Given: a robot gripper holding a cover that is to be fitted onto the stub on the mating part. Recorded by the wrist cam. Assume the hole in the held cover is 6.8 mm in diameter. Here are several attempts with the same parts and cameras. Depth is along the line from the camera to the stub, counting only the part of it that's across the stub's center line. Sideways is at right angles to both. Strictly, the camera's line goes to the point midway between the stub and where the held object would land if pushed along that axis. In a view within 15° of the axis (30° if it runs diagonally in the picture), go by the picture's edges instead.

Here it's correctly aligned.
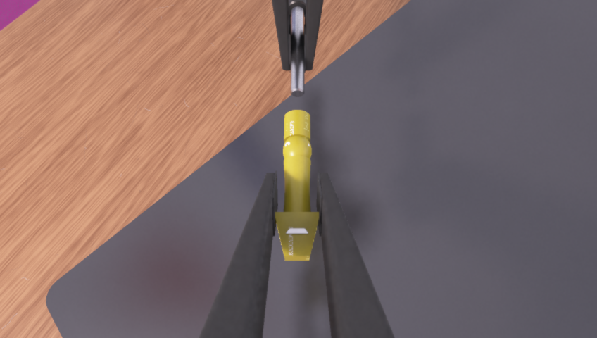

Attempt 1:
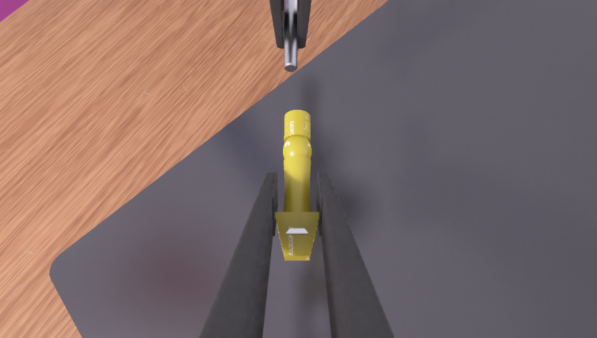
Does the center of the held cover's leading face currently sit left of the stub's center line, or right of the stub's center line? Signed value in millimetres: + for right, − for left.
3.3

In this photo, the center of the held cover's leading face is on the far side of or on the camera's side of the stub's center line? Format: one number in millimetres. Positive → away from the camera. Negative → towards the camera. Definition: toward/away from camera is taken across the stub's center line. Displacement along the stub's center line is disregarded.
-1.4

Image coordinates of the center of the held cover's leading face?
[297, 116]

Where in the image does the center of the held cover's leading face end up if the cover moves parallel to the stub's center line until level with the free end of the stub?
[297, 66]

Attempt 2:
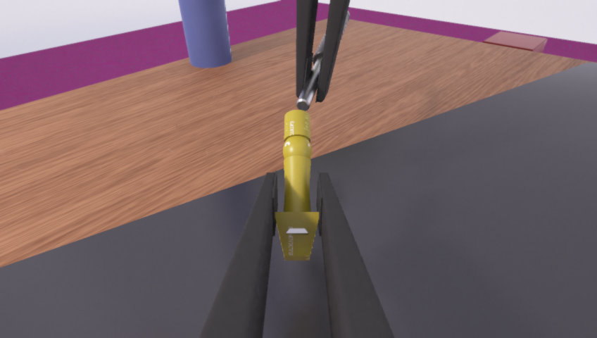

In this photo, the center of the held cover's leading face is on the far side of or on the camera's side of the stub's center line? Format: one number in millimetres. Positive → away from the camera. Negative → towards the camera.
-1.2

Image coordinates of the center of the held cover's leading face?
[297, 116]

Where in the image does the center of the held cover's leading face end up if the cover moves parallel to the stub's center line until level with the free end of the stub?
[302, 103]

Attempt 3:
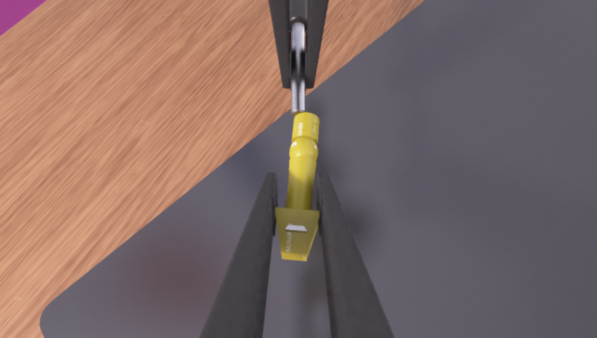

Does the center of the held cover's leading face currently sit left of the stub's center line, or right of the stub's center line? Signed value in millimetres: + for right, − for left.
3.8

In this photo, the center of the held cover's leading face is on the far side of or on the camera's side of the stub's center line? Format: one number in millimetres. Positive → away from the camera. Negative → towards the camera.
3.2

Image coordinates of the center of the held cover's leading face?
[306, 119]

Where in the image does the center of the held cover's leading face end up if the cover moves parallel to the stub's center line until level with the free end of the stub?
[306, 118]

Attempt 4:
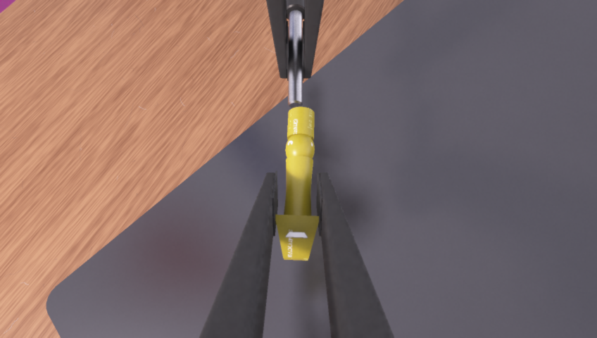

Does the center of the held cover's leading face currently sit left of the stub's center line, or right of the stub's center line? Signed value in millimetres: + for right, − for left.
2.7

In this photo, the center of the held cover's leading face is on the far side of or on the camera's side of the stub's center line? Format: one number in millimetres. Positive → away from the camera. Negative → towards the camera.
-1.7

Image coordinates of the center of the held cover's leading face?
[301, 112]

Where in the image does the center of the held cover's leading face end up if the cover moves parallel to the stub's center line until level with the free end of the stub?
[301, 103]

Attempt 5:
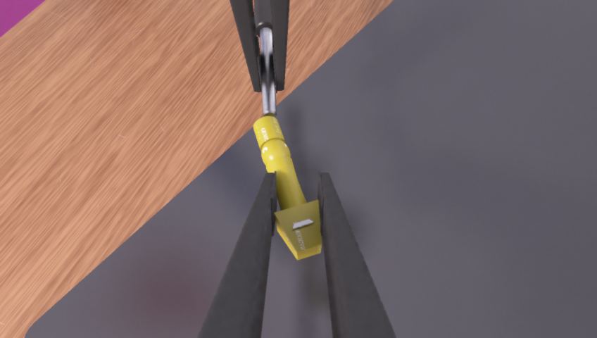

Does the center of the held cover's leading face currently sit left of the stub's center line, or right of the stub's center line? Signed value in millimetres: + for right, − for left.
-2.1

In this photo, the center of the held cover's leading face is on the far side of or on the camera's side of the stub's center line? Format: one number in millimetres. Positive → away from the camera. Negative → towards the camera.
1.6

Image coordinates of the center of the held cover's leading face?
[265, 124]

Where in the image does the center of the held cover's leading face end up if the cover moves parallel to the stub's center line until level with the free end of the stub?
[265, 117]

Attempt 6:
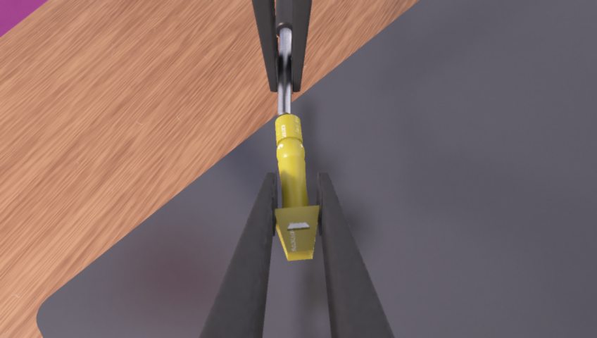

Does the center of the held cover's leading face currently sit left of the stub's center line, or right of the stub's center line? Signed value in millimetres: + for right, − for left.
1.7

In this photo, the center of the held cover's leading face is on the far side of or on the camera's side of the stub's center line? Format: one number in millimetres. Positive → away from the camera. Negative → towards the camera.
-0.8

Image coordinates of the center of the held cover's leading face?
[287, 121]

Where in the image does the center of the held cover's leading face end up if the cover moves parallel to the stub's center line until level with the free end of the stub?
[287, 116]

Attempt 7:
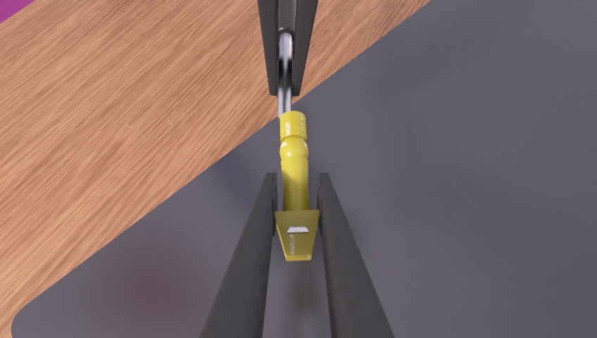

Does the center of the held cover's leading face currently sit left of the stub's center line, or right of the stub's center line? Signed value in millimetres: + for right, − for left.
3.7

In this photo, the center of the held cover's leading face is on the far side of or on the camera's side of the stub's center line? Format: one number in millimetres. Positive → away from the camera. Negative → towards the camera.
-3.4

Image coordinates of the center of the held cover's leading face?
[292, 117]

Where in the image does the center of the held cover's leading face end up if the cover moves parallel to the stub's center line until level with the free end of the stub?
[292, 116]
